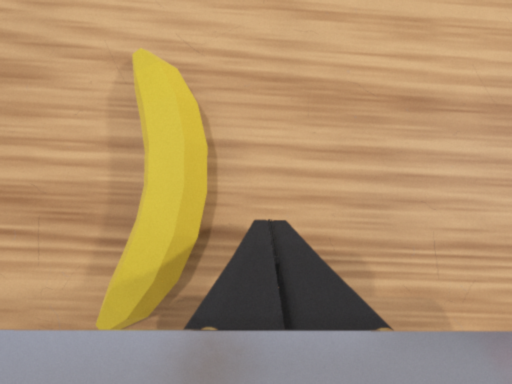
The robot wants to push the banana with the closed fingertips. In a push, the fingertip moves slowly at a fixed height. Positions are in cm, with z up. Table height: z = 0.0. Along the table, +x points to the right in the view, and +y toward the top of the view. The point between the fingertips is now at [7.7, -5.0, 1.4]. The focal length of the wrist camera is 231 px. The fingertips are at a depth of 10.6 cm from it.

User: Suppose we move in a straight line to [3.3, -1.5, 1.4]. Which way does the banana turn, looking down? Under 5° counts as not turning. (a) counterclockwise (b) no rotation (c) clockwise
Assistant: a

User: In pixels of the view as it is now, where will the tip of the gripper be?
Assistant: [176, 153]

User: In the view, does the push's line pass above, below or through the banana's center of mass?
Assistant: Above it
